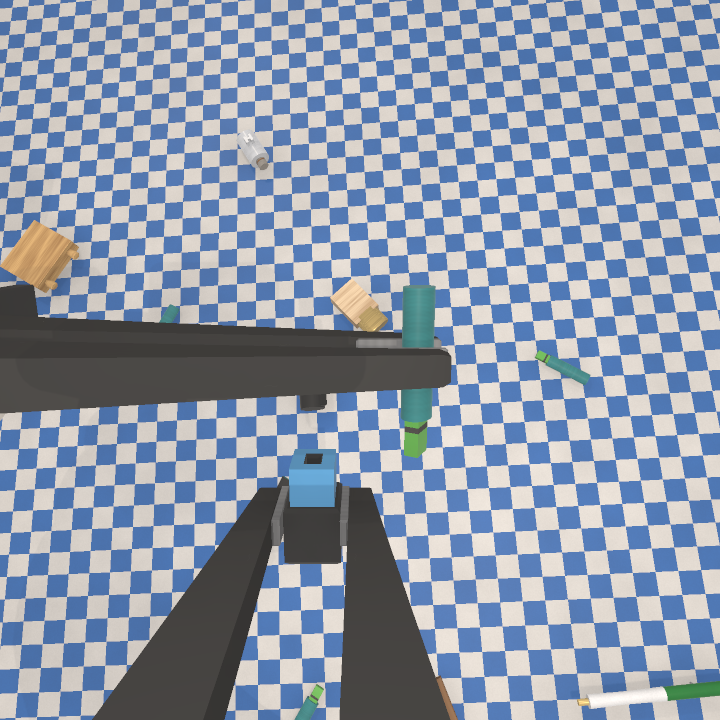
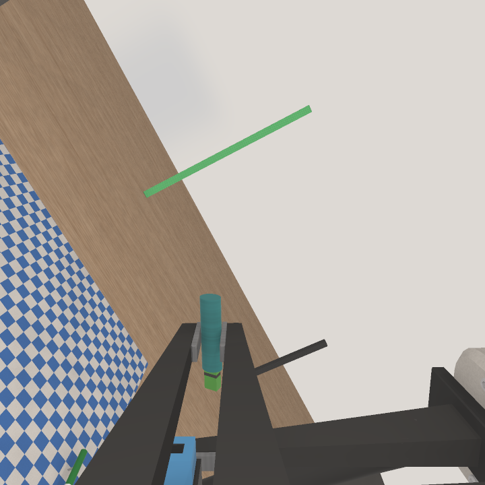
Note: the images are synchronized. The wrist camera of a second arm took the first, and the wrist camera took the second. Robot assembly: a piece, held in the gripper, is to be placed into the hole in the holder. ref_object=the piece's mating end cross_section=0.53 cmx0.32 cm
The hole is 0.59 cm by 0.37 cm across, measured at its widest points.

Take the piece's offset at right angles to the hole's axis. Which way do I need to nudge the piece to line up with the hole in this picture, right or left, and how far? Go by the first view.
Left, 23.5 mm
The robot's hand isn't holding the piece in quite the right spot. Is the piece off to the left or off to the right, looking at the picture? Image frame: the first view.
It's off to the right.
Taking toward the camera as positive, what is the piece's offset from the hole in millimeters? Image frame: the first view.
10.9 mm
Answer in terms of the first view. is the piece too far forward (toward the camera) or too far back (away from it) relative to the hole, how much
too far forward, 10.9 mm
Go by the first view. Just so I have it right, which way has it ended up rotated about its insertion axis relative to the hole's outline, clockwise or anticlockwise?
Clockwise
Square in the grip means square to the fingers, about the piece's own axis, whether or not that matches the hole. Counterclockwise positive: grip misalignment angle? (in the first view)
-28°
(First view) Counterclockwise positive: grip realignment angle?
+28°
